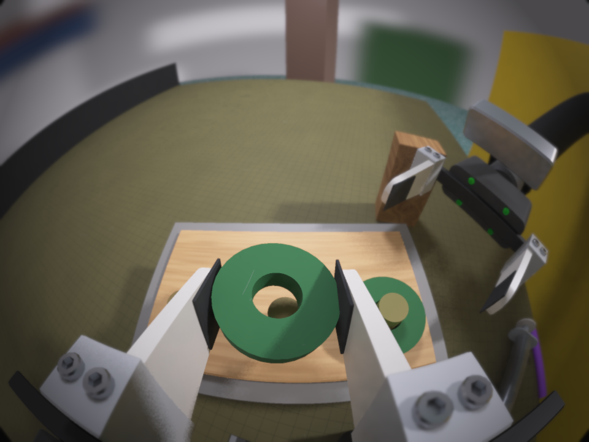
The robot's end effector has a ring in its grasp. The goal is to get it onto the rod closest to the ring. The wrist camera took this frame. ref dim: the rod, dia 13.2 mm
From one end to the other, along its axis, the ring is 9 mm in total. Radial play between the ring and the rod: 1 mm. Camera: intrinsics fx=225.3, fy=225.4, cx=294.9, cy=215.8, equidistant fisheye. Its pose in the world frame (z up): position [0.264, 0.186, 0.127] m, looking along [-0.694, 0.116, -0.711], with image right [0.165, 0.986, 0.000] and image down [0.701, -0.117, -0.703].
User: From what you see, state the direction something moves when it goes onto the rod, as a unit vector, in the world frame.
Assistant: [0.00, 0.00, -1.00]
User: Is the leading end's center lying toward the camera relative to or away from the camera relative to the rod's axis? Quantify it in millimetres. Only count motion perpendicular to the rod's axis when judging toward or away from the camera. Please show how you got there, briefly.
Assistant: Leading end at (274, 305), rod at (284, 312)
Gap along the axis ≈ 12.4 mm
Pushed straight on, it lands at (277, 317)
Its miss has a component of 4.4 px toward the camera
Scale that way ≈ 2.42 px/mm
Offset = 4.4 / 2.42 = 1.8 mm
Answer: Toward, 1.8 mm
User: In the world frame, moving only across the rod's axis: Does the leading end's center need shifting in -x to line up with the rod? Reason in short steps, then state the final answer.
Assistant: Move right ≈ 3.1 mm, along [-0.01, 1.00, 0.00]
Move away from the camera ≈ 1.8 mm, along [-1.00, -0.01, 0.00]
x: 3.1 × -0.01 + 1.8 × -1.0 = -1.8 mm
Answer: Yes
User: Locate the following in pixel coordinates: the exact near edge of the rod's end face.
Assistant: (287, 328)
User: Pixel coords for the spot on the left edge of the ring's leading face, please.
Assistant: (216, 308)
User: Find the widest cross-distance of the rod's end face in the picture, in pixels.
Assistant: 35 px
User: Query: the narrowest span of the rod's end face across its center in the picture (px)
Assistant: 31 px
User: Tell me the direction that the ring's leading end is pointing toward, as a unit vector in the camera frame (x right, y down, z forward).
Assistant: [-0.16, 0.70, 0.70]
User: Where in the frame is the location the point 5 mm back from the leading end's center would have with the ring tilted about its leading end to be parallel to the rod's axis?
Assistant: (273, 300)
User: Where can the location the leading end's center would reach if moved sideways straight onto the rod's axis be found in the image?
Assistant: (283, 299)
